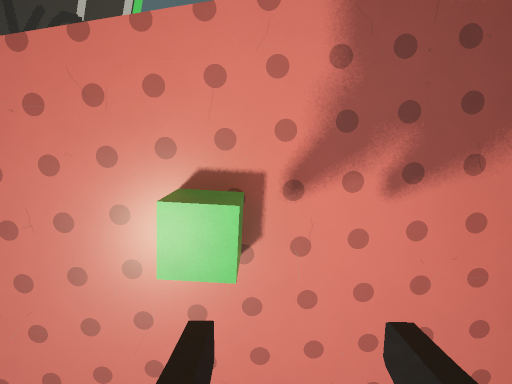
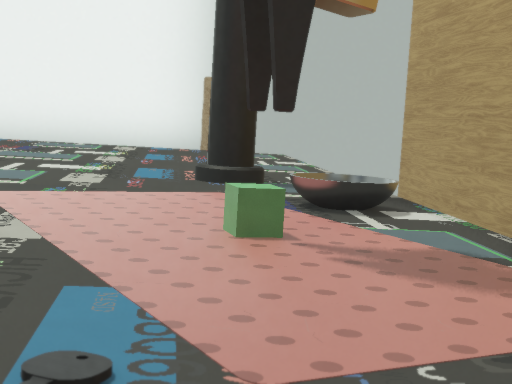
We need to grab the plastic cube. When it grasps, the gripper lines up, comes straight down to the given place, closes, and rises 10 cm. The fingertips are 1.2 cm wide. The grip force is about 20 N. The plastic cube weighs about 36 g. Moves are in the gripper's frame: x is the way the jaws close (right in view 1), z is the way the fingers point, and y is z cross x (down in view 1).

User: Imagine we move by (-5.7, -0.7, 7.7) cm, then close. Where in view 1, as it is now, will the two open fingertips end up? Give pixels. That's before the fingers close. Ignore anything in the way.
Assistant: (124, 225) and (209, 225)

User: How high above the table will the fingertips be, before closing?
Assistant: 1.0 cm

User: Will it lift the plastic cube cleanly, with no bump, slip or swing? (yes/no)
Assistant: no
